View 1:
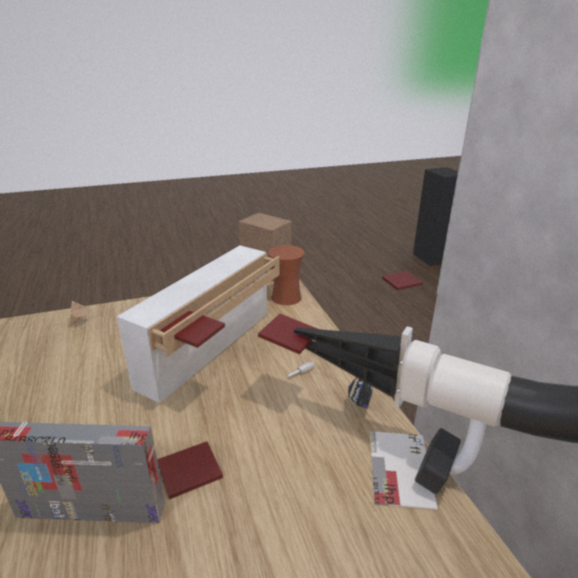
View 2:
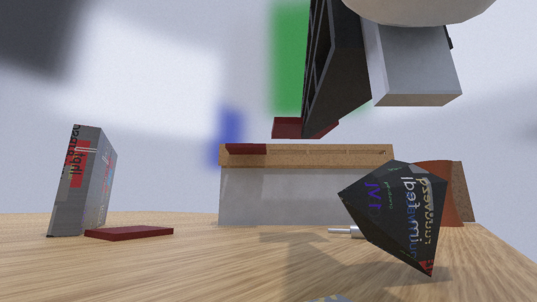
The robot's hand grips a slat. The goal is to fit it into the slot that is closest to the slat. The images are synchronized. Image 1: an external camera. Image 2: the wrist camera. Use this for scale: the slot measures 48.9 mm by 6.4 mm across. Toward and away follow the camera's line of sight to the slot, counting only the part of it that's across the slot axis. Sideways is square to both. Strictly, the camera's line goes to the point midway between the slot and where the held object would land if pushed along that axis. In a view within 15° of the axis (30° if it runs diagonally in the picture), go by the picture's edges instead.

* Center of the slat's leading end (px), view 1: x=269, y=324
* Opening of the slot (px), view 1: x=218, y=306
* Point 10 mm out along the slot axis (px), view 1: x=225, y=308
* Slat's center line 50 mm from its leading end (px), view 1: x=307, y=340
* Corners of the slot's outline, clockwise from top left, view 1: x=205, y=313, x=230, y=295, x=231, y=300, x=206, y=317
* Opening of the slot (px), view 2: x=287, y=152
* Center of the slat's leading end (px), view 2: x=295, y=136
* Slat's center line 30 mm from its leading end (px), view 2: x=300, y=128
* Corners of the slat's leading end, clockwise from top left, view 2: x=271, y=133, x=319, y=134, x=319, y=139, x=271, y=139
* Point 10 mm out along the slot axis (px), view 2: x=288, y=150
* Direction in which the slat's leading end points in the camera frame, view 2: [-0.03, 0.15, 0.99]
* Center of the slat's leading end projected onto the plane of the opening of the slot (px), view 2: x=288, y=153
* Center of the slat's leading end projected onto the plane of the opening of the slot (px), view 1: x=219, y=307
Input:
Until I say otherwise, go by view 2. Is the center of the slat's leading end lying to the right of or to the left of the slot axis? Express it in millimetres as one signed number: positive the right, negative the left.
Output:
1.2
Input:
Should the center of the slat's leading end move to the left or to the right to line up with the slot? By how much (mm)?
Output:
Left, 1.2 mm
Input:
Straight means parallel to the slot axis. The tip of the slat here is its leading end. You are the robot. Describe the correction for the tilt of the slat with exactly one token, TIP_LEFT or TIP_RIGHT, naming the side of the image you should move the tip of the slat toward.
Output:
TIP_RIGHT
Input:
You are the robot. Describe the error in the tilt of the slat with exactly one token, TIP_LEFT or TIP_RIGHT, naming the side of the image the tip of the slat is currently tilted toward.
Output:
TIP_LEFT
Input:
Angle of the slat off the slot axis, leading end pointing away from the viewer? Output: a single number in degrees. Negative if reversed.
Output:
5
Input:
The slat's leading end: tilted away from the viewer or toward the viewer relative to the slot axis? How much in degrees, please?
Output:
Away, 5°
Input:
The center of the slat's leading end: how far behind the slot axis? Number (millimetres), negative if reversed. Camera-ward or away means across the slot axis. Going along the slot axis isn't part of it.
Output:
-2.0
